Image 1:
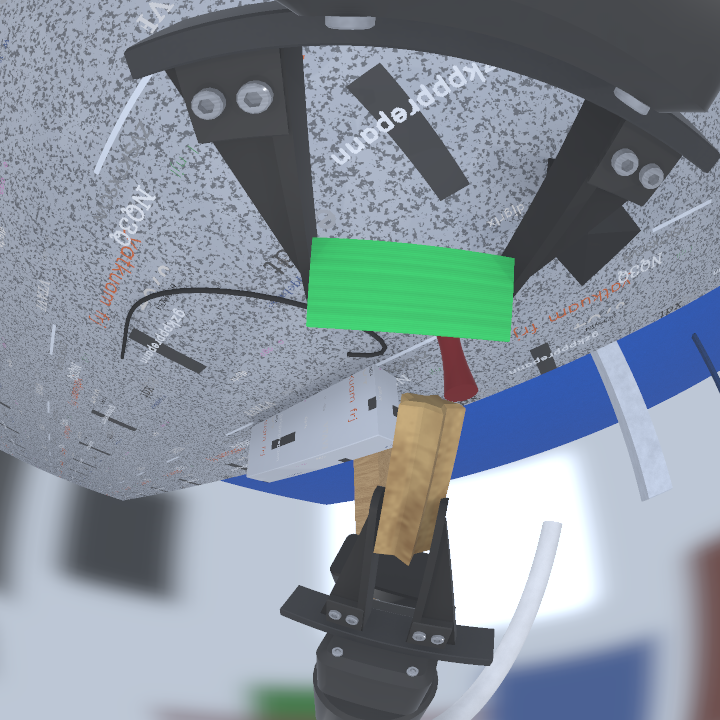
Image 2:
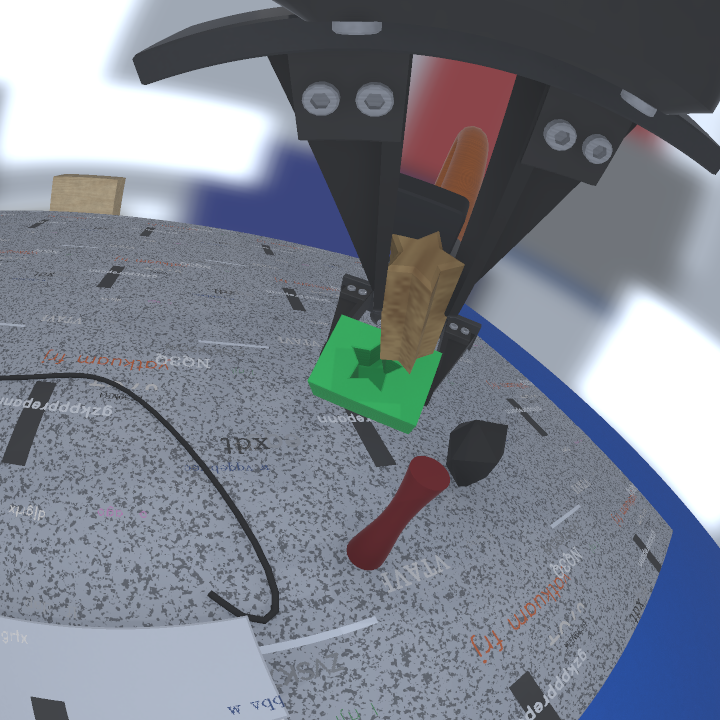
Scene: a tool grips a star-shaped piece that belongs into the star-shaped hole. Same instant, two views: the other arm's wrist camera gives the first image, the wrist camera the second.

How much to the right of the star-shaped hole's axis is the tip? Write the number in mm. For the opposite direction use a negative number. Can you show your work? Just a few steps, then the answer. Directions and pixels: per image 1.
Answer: Tip at (430, 399), star-shaped hole at (397, 331)
Gap along the axis ≈ 20.5 mm
Pushed straight in, it lands at (436, 334)
Its miss has a component of 39.0 px to the right
Scale that way ≈ 3.24 px/mm
Offset = 39.0 / 3.24 = 12.0 mm
Answer: +12.0
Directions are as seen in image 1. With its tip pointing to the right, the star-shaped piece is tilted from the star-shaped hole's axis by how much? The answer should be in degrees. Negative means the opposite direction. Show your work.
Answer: Tip at (430, 399)
50 mm back along its center line: (404, 529)
If it were straight, that would be at (411, 530)
The difference has a component of 7.2 px to the left
At about 2.73 px/mm, that's 7.2 / 2.73 = 2.6 mm
Its tail end leans asin(2.6 / 50) = 3° that way, so its tip points to the right
Answer: +3
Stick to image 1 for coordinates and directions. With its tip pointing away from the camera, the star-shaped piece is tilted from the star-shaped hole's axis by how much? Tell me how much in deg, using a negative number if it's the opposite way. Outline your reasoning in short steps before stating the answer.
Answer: Tip at (430, 399)
50 mm back along its center line: (404, 529)
If it were straight, that would be at (411, 530)
The difference has a component of 0.6 px further from the camera
At about 1.55 px/mm, that's 0.6 / 1.55 = 0.4 mm
Its tail end leans asin(0.4 / 50) = 0° that way
Answer: 0
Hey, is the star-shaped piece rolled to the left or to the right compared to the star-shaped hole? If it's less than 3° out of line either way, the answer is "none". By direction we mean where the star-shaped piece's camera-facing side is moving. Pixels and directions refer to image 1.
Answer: Right
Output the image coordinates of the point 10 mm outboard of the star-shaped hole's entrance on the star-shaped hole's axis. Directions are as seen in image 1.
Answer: (395, 362)
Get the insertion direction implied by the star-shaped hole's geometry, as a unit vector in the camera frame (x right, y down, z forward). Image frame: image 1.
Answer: [0.07, -0.99, -0.12]
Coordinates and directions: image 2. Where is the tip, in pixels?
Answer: (405, 349)
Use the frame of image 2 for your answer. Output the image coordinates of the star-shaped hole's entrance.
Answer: (374, 363)
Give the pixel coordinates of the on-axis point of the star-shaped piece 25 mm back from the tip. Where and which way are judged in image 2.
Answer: (411, 319)
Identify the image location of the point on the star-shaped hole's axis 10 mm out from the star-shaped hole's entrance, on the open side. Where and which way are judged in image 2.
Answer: (375, 355)
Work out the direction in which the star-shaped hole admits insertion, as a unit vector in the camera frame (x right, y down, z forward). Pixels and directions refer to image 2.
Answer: [-0.01, 0.39, 0.92]
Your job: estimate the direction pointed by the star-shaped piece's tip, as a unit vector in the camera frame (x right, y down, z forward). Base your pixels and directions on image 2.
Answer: [0.04, 0.39, 0.92]
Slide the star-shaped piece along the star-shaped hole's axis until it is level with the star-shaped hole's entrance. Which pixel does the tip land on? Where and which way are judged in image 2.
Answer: (399, 367)
